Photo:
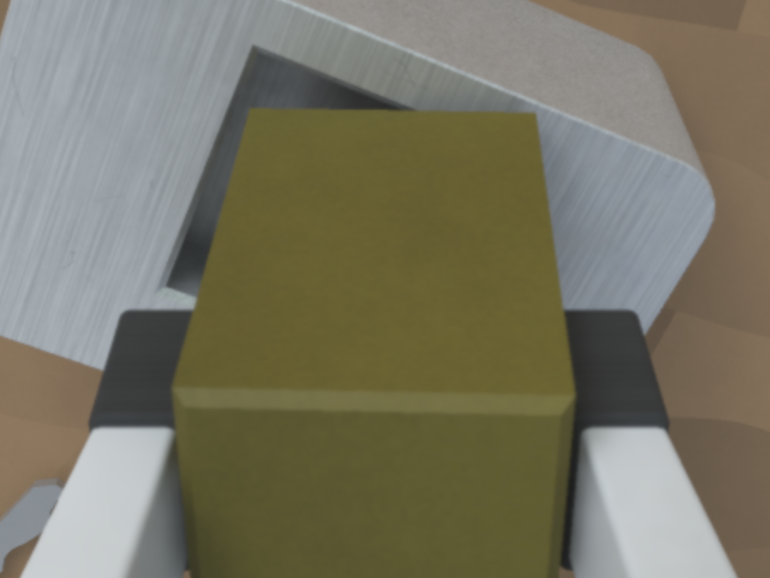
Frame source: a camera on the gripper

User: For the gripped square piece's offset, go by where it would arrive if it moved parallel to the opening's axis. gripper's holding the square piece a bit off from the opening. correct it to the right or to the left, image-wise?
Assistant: to the left
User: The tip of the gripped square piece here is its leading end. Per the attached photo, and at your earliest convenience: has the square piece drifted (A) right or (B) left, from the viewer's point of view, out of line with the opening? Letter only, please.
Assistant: A
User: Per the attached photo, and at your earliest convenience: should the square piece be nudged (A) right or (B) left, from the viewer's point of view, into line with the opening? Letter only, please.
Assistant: B
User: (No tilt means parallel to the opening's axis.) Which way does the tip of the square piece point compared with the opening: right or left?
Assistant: Right
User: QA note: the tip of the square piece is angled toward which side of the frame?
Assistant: Right
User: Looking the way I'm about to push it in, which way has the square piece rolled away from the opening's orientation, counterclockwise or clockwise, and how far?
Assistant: Counterclockwise, 23°.
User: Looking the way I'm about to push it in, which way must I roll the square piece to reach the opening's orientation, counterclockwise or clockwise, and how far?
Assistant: Clockwise, 23°.
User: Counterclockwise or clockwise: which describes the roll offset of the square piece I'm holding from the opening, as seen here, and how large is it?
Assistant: Counterclockwise, 23°.
